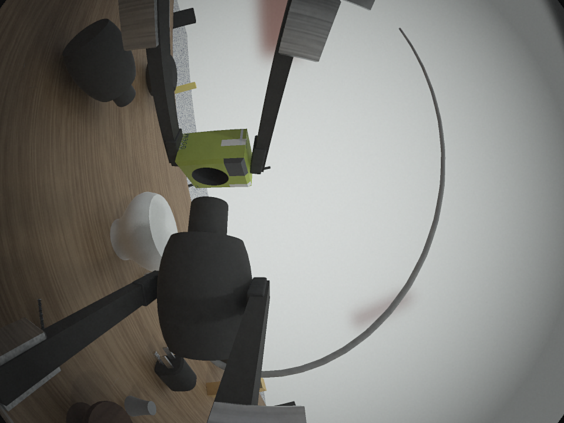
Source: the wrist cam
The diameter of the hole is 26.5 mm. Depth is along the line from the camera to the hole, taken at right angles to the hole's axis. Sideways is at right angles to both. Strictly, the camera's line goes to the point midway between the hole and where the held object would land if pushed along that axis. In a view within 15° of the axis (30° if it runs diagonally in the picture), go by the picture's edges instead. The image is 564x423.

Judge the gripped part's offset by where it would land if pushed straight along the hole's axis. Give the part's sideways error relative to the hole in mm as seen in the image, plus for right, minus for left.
+2 mm
